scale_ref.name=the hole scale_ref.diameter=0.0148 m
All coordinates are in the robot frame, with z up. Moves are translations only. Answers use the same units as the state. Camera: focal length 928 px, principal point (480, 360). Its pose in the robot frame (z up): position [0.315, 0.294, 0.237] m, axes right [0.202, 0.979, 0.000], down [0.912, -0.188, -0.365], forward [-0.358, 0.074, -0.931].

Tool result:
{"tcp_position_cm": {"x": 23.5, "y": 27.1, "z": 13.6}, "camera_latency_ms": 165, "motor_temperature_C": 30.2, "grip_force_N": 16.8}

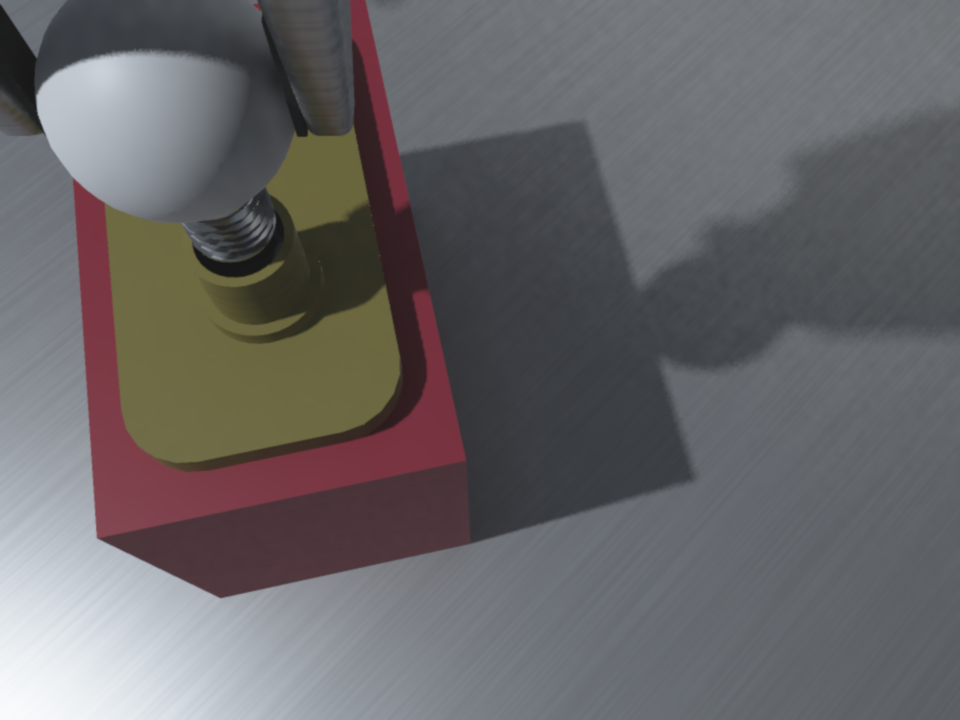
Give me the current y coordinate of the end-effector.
27.1 cm
